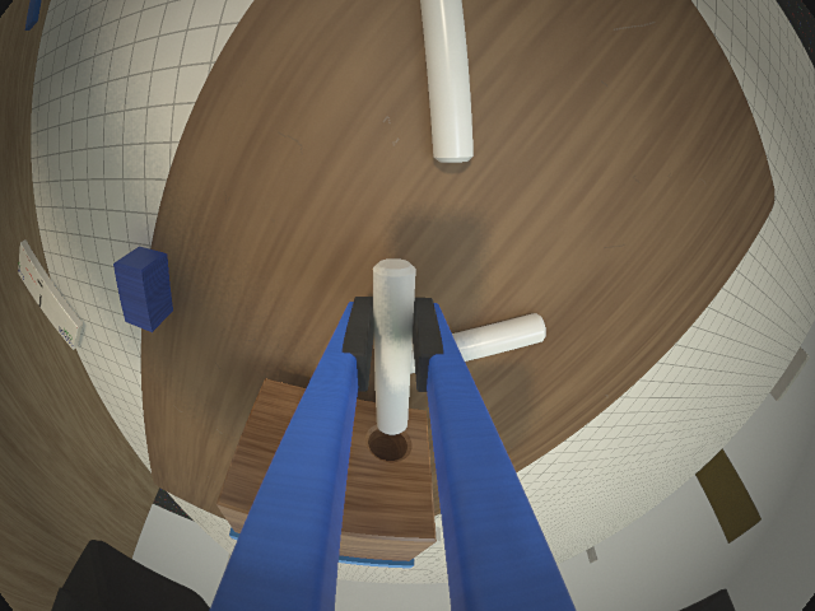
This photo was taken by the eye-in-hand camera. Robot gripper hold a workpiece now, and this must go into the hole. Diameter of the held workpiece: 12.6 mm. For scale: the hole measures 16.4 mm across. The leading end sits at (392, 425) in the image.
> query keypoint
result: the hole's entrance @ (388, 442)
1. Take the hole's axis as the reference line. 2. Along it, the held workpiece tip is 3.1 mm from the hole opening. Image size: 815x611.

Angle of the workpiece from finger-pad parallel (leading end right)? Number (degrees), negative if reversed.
0
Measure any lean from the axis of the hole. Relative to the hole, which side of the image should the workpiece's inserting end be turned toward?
Left
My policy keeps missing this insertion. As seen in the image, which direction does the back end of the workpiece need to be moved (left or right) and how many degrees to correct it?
Right, 14 degrees
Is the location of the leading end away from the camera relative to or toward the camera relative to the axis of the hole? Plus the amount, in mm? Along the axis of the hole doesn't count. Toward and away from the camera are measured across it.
Away, 6 mm
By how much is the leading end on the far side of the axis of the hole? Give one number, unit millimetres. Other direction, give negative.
6
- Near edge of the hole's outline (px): (382, 457)
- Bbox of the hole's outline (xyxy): [368, 426, 408, 459]
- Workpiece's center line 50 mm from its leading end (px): (393, 319)
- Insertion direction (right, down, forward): [-0.26, 0.83, 0.50]
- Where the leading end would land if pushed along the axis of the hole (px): (390, 429)
